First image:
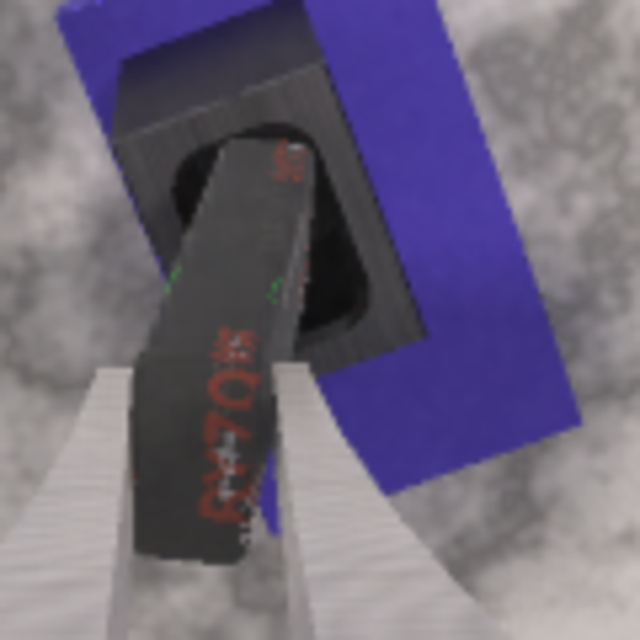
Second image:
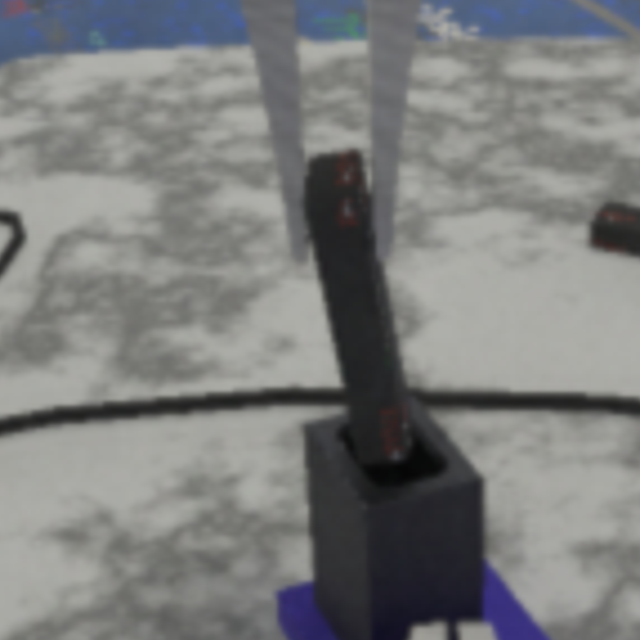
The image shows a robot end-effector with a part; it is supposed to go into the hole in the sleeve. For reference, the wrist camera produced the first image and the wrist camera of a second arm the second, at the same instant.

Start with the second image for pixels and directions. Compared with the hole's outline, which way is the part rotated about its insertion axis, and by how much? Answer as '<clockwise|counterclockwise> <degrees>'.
clockwise 25

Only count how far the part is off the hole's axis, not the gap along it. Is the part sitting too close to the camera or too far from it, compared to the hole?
Too far

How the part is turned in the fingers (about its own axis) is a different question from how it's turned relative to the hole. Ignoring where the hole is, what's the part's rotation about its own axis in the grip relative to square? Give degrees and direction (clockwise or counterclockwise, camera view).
5° clockwise

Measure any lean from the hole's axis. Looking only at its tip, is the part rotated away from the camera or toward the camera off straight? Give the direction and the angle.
Away from the camera, 4°

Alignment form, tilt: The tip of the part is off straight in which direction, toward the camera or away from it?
The tip is off straight by 4° away from the camera.

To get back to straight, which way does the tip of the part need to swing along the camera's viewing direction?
Toward the camera

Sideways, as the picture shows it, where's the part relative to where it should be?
Too far left

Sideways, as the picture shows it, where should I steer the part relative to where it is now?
Further right

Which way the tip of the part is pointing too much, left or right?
It points too much to the right.

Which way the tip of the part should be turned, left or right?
It should be turned to the left.
